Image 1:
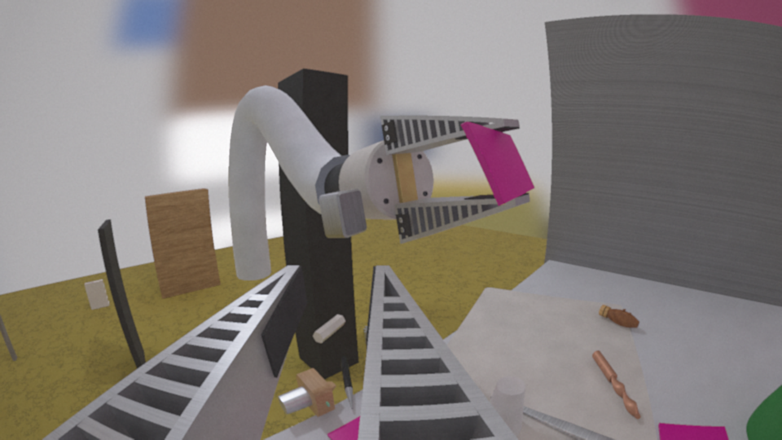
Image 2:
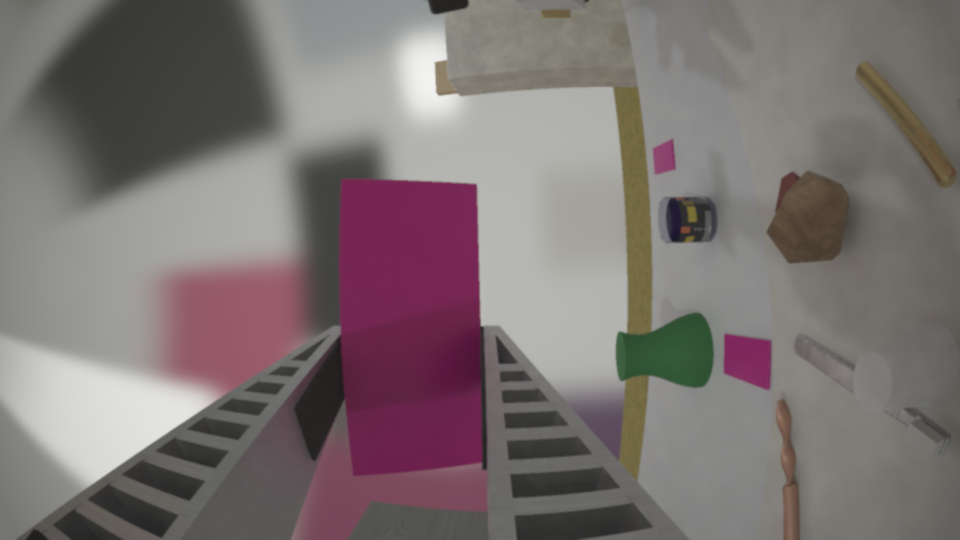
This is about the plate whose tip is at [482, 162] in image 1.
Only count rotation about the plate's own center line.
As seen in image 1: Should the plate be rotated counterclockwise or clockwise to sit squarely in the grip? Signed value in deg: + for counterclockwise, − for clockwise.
-18
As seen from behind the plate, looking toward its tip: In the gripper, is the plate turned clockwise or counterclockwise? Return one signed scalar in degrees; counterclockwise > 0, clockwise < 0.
-18
